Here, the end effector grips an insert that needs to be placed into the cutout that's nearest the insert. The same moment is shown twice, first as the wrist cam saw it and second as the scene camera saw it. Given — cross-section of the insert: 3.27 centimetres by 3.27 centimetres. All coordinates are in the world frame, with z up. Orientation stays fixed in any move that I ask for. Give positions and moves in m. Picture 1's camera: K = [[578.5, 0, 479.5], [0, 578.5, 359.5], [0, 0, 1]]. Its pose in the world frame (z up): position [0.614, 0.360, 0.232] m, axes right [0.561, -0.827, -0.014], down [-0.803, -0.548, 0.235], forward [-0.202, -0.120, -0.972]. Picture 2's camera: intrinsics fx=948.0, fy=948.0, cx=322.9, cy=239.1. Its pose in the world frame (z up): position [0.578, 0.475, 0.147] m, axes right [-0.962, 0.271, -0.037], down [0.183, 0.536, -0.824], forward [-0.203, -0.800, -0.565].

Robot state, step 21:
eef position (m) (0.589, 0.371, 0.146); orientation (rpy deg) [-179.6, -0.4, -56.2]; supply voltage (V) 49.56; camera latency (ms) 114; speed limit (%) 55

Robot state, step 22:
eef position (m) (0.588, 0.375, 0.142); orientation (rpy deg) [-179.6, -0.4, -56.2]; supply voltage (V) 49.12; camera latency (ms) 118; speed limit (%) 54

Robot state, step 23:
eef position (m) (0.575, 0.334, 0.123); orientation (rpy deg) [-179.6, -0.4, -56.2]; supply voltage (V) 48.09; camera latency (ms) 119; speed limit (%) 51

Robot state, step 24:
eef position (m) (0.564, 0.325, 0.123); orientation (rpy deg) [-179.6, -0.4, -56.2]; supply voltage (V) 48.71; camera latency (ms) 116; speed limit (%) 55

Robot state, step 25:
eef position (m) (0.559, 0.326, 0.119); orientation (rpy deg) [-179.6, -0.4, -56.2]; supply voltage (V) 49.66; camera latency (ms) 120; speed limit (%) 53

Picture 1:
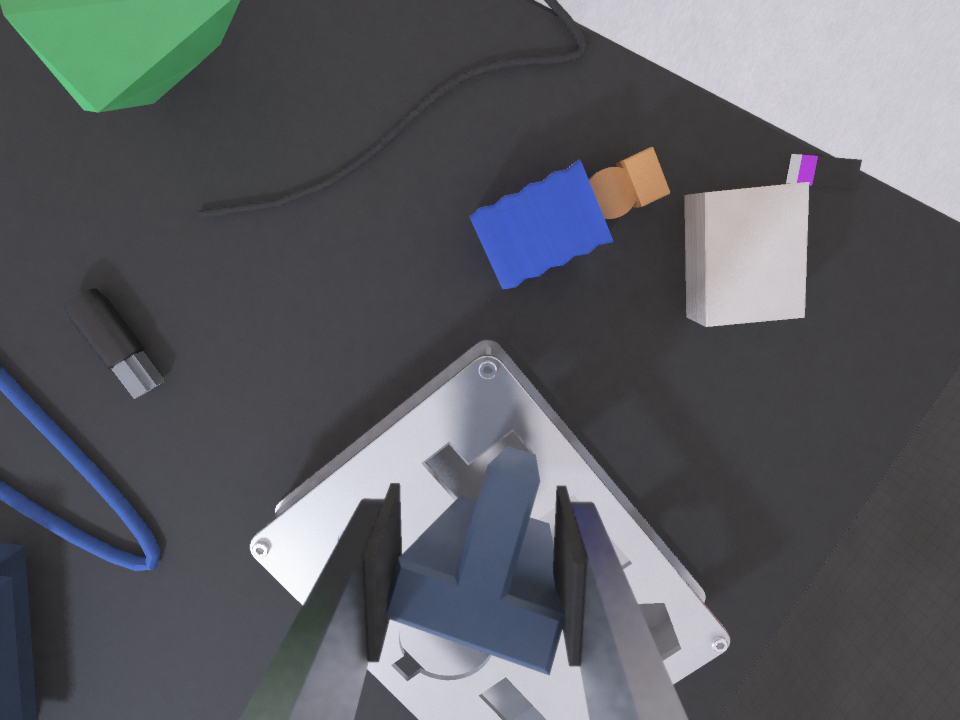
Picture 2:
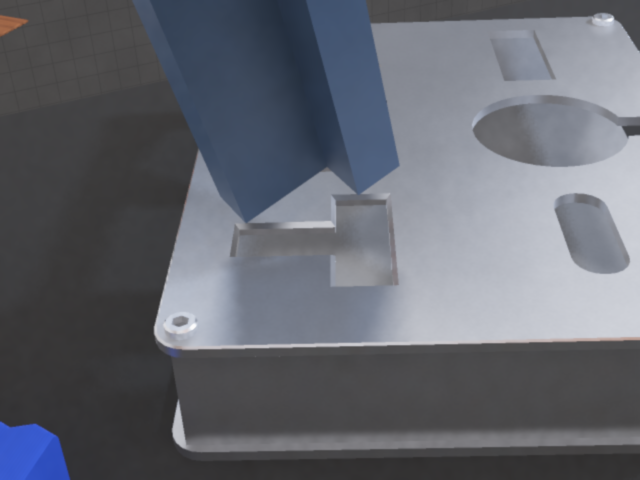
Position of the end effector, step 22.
(0.588, 0.375, 0.142)

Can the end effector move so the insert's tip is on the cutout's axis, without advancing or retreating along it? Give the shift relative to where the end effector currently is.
(-0.001, 0.009, 0.000)

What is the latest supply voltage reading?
49.66 V
